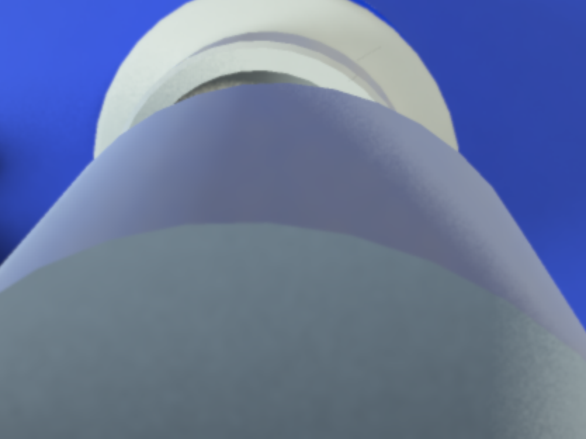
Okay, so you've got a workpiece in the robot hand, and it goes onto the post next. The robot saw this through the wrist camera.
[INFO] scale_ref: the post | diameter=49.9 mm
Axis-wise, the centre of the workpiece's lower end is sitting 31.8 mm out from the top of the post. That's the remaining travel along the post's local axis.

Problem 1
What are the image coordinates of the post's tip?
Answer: [260, 201]
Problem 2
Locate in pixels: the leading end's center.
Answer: [281, 339]
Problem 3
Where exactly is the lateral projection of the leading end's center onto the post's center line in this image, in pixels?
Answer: [227, 315]
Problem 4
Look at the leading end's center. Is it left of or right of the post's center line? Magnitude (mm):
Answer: 6.1 mm right
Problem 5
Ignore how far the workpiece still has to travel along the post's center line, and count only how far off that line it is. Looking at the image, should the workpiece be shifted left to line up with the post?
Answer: Yes
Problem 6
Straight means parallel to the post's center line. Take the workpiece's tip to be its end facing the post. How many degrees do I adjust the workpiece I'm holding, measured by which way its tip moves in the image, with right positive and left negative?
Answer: 3°
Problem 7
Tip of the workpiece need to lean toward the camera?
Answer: No
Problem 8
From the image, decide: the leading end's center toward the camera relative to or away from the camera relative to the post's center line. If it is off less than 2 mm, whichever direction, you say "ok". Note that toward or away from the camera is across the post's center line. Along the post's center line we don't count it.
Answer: ok
